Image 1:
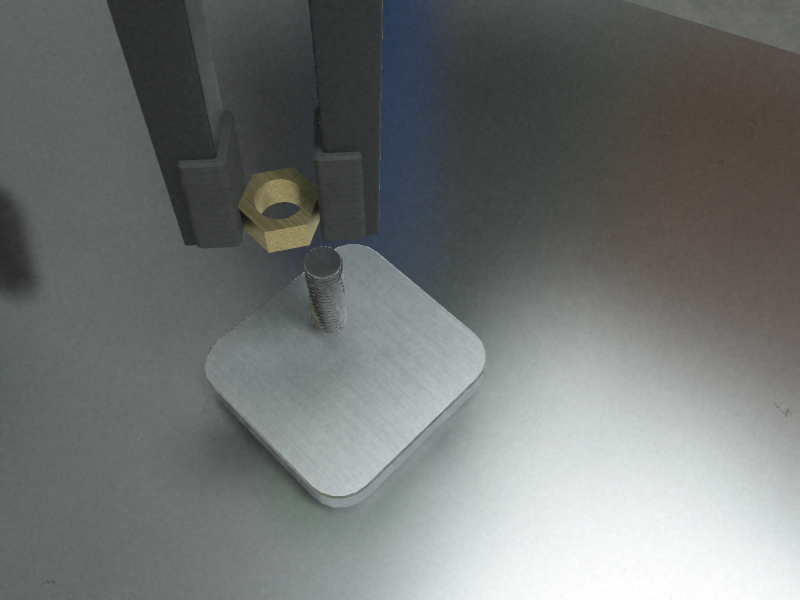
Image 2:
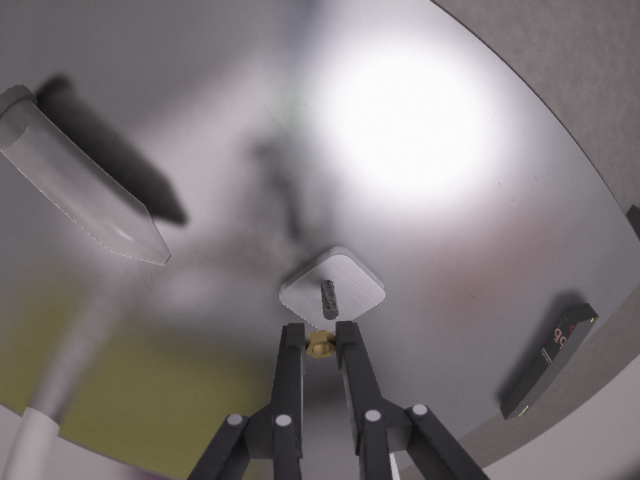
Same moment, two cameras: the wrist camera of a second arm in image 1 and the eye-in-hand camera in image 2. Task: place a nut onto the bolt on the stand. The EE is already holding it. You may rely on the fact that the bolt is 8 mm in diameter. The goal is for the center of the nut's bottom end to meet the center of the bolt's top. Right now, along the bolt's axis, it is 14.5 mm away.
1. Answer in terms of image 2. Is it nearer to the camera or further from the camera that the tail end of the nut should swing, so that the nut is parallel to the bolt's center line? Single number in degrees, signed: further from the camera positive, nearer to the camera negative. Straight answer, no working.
-2

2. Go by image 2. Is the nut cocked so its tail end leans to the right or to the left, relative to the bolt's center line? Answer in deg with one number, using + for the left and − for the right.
0

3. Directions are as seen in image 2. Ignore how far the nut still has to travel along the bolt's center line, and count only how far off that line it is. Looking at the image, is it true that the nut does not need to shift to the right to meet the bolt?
No

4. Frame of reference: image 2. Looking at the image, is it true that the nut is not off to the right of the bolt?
Yes

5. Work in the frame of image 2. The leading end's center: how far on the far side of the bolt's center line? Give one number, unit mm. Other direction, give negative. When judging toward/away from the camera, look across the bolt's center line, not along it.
0

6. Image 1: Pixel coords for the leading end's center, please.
x=283, y=221

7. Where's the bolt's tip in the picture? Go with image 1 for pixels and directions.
x=322, y=261

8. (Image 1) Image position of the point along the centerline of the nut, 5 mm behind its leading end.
x=280, y=205

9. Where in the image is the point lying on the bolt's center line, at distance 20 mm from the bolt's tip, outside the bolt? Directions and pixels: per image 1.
x=315, y=198

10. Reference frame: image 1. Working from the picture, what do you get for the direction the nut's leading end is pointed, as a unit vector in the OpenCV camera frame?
[-0.03, 0.49, 0.87]

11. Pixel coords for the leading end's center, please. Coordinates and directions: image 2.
x=320, y=338

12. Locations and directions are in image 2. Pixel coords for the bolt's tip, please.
x=331, y=315

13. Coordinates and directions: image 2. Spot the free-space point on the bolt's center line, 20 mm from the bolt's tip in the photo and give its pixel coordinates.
x=334, y=346

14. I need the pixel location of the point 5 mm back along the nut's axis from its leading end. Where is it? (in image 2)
x=320, y=346

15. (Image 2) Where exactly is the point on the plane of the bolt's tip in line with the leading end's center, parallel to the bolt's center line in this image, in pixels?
x=318, y=316

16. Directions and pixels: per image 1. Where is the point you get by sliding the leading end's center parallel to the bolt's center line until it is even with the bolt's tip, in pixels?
x=291, y=265
